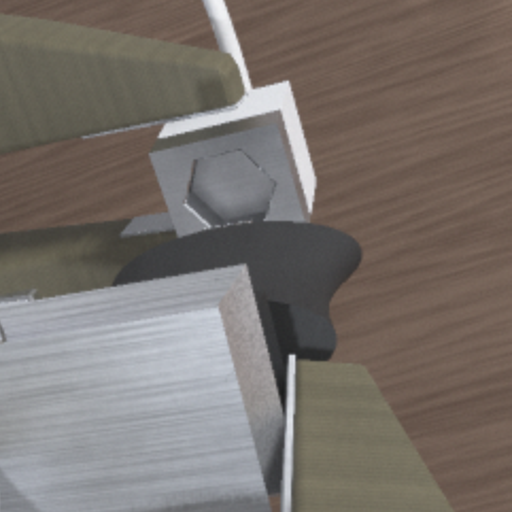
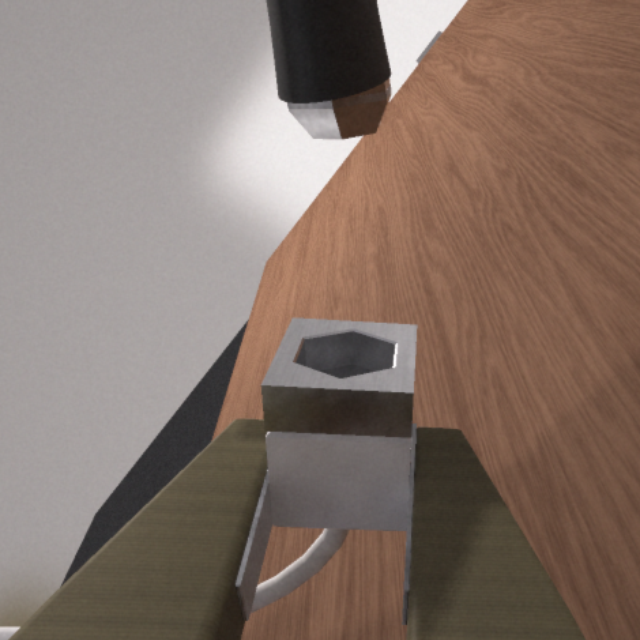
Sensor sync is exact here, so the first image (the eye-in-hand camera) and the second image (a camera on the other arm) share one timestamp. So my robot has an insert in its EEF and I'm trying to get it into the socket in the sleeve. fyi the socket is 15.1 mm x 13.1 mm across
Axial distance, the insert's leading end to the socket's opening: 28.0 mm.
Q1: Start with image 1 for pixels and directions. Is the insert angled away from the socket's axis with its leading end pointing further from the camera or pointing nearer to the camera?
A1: further
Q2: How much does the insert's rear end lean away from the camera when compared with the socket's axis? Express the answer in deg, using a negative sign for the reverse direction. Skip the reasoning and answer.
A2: -6.8
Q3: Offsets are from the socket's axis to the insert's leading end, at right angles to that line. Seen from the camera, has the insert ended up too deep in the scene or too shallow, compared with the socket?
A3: Too shallow
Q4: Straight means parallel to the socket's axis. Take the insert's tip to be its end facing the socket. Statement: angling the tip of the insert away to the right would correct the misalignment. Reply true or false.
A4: false
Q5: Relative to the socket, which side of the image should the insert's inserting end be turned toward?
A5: Left
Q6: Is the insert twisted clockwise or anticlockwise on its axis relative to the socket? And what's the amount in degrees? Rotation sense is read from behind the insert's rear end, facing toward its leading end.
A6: clockwise, 1.5 degrees
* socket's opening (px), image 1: (229, 193)
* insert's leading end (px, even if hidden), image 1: (242, 259)
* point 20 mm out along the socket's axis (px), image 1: (211, 246)
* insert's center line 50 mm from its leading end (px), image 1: (134, 424)
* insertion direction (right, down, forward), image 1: [0.06, -0.49, 0.87]
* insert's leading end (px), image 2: (346, 132)
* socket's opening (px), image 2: (347, 351)
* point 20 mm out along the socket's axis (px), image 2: (346, 208)
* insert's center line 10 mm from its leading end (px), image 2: (332, 43)
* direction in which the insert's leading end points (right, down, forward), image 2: [0.08, 0.84, 0.53]
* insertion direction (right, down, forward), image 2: [-0.08, 0.86, 0.50]
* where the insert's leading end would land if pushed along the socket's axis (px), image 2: (348, 333)
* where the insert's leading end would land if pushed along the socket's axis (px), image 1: (263, 182)
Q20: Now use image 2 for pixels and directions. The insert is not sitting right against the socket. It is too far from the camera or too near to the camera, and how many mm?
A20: Too far from the camera, by 5.9 mm.
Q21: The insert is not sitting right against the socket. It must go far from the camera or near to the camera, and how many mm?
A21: Near to the camera, by 5.9 mm.
